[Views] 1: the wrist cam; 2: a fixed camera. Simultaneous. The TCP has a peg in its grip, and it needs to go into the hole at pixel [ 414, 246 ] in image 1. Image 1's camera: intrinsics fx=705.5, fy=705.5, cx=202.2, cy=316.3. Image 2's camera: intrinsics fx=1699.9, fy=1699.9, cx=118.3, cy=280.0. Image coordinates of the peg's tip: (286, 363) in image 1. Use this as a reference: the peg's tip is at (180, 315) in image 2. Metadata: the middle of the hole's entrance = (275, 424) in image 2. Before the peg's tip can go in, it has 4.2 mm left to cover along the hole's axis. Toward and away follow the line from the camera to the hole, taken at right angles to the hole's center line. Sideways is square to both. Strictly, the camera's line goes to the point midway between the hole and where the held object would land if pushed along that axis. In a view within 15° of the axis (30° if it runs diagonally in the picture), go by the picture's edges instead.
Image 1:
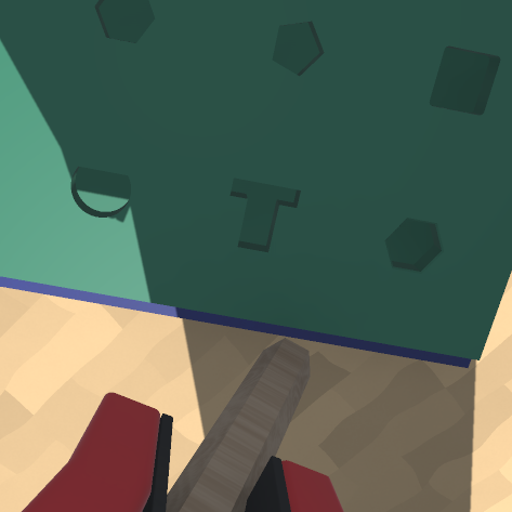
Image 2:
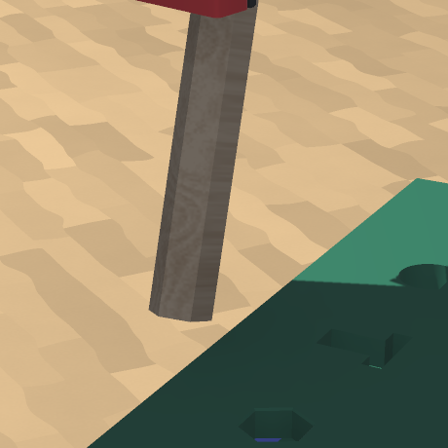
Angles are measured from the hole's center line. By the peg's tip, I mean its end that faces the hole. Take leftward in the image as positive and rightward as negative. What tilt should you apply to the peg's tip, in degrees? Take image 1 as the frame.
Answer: 13.0°
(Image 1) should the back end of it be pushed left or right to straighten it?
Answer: right
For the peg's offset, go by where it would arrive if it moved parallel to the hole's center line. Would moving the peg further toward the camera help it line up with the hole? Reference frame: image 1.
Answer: Yes
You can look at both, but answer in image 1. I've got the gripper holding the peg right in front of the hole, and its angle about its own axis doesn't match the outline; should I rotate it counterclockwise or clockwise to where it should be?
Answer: Rotate it 13.3° counterclockwise.
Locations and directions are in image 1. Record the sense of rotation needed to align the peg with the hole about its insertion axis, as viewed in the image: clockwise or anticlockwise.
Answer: anticlockwise
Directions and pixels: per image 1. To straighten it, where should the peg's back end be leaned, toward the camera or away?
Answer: It should be leaned away from the camera.
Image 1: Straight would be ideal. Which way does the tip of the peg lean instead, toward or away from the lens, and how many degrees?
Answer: Away from the lens, 12.0°
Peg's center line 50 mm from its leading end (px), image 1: (229, 468)
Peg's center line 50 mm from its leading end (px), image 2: (218, 48)
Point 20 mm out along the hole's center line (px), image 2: (277, 317)
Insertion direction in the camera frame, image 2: [0.02, 0.91, 0.41]
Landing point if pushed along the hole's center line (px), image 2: (180, 335)
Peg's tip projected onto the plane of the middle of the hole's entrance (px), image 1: (284, 355)
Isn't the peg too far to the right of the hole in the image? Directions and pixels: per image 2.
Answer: No
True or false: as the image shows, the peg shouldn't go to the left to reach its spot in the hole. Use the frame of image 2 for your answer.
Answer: True
